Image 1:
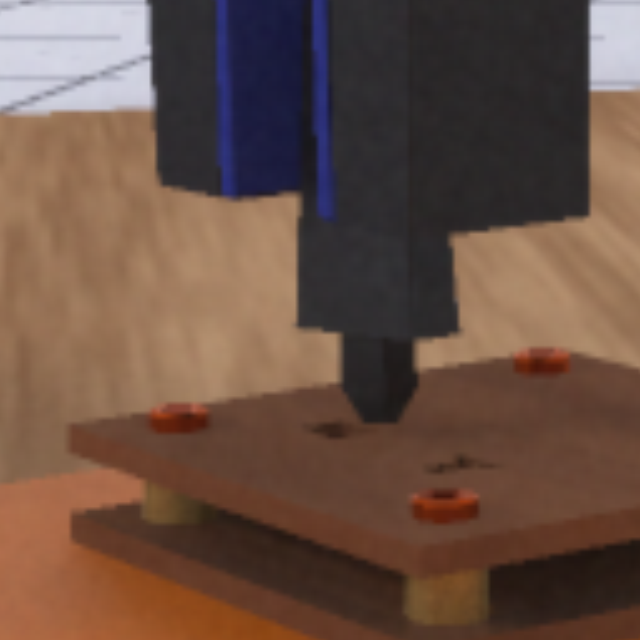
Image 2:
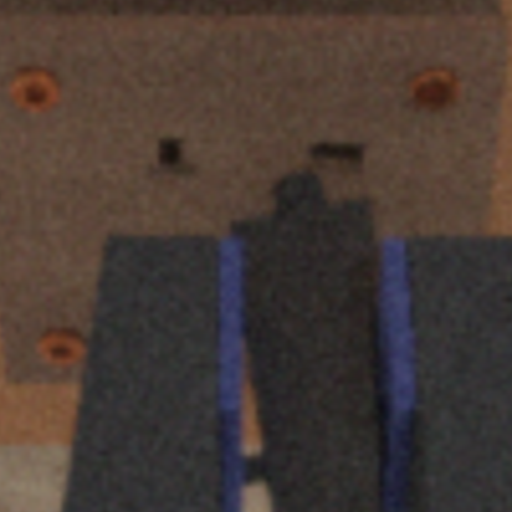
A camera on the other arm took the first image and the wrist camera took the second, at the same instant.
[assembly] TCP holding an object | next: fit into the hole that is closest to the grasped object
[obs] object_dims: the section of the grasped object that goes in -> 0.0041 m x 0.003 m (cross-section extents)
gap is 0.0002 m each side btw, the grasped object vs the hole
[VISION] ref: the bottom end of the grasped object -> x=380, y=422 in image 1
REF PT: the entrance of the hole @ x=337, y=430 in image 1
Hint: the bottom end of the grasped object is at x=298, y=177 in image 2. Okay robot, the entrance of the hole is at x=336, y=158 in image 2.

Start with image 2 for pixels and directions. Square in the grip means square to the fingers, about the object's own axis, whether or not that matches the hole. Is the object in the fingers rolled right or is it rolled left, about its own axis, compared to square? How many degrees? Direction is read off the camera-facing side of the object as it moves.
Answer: 11 degrees left
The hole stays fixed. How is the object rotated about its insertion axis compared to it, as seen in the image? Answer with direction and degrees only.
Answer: counterclockwise 11 degrees
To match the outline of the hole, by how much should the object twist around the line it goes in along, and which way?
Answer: Clockwise, 11°.
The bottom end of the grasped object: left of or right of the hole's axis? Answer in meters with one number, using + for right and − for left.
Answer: -0.0032
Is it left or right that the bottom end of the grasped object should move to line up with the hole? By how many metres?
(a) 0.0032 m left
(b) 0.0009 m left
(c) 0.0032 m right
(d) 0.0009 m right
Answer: c
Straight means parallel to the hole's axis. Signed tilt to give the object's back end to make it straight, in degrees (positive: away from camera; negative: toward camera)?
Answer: -2°
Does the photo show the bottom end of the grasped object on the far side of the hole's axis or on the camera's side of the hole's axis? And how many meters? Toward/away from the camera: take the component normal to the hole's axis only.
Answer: 0.0012 m to the far side
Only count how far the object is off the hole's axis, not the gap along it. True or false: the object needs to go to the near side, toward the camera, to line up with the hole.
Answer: True
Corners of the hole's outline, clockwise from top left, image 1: x=298, y=427, x=340, y=421, x=377, y=432, x=334, y=439
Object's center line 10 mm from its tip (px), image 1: x=375, y=267
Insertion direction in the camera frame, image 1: [0.03, 1.00, -0.04]
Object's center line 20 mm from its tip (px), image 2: x=314, y=359
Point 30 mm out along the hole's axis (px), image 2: x=347, y=433
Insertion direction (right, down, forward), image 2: [0.00, -0.73, 0.68]
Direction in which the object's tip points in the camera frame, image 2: [-0.05, -0.75, 0.66]
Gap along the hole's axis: 0.0009 m
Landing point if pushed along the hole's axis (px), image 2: x=298, y=170
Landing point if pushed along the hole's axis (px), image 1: x=380, y=435
